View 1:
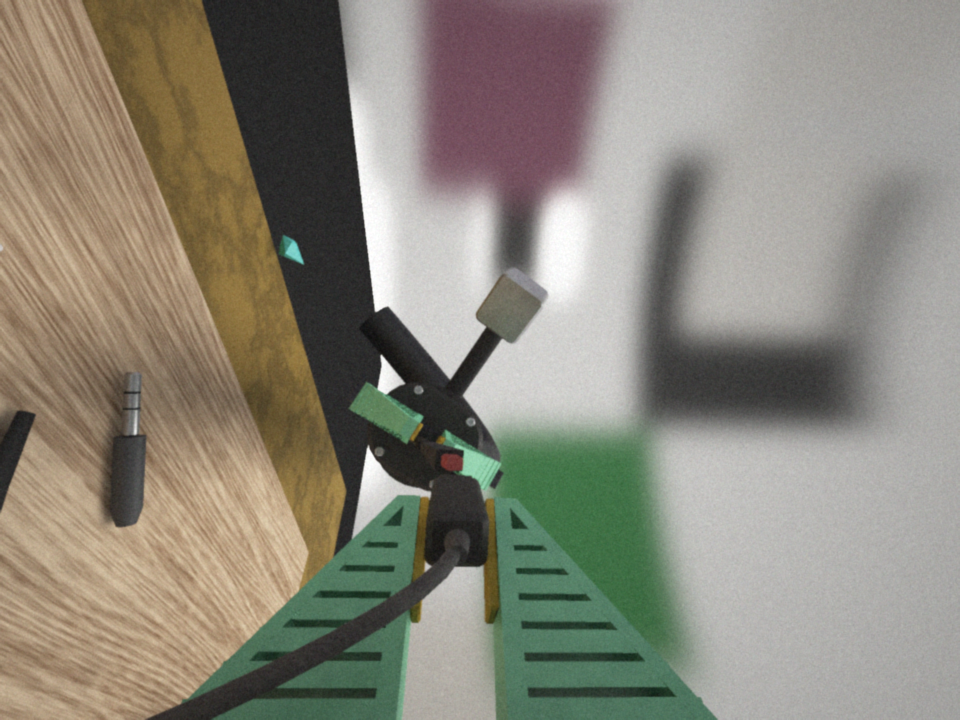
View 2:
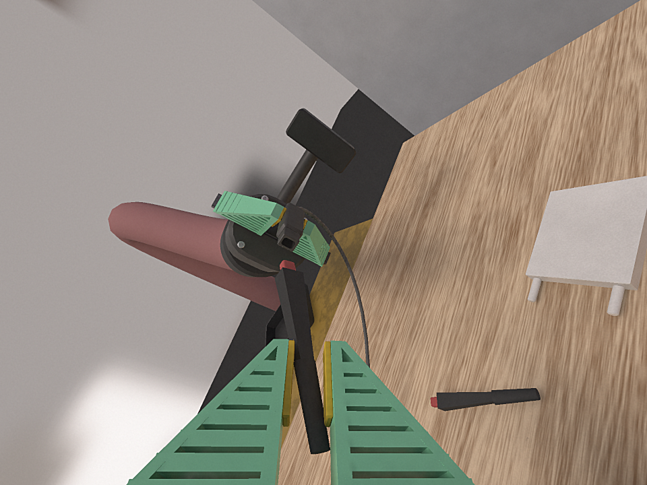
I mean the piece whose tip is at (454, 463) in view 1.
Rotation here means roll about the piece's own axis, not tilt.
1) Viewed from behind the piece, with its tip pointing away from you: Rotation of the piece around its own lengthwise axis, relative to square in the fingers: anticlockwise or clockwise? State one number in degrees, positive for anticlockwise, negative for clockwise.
-27.9
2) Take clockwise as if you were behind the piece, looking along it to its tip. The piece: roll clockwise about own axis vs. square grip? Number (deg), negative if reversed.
27.9
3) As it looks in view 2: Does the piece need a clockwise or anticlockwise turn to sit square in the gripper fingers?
Anticlockwise
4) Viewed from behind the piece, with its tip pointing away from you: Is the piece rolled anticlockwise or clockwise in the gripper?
Clockwise
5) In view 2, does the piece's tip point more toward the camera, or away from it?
Away
